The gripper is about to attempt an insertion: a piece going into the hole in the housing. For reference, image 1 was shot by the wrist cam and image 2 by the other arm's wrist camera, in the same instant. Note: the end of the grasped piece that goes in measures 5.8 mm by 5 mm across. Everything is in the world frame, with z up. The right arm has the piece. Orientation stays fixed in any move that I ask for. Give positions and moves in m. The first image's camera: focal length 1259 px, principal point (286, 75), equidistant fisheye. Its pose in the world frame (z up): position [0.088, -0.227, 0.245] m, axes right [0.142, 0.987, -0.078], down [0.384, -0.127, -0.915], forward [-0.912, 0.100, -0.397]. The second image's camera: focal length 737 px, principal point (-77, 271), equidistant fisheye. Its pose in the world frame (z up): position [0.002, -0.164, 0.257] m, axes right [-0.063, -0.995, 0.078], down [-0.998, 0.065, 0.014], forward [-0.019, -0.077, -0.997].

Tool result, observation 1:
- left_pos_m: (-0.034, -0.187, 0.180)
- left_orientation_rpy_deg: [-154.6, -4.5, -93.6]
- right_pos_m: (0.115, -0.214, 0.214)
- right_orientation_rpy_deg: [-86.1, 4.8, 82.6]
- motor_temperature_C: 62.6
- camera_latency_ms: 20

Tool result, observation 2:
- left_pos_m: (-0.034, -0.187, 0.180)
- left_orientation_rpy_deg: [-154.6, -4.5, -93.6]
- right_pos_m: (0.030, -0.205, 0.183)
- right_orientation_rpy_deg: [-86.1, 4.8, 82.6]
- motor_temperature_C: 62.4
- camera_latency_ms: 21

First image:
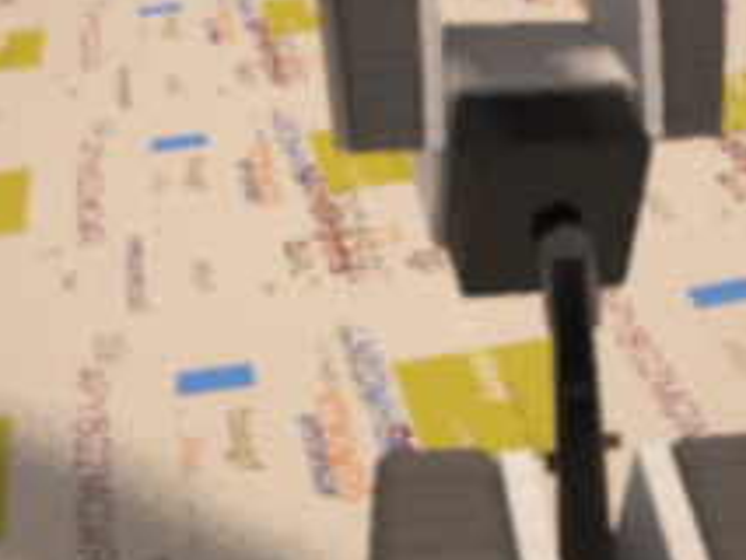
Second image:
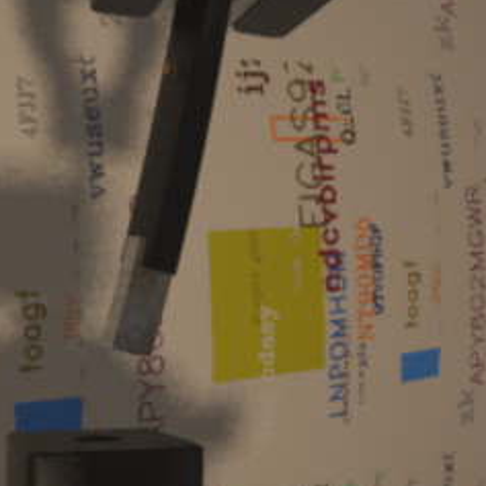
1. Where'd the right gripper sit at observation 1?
(0.115, -0.214, 0.214)
